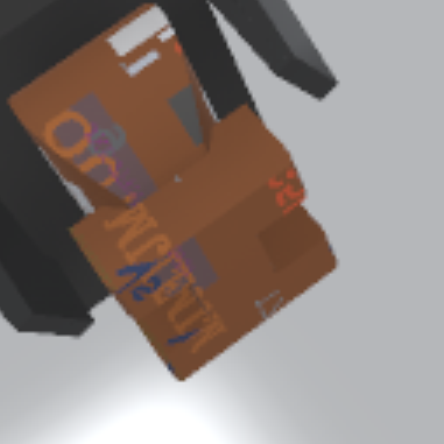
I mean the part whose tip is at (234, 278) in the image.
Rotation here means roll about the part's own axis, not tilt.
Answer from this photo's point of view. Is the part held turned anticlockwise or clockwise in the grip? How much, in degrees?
Clockwise, 20 deg
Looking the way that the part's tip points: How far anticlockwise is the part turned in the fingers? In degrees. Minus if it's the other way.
20
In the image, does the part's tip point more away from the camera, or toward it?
Toward
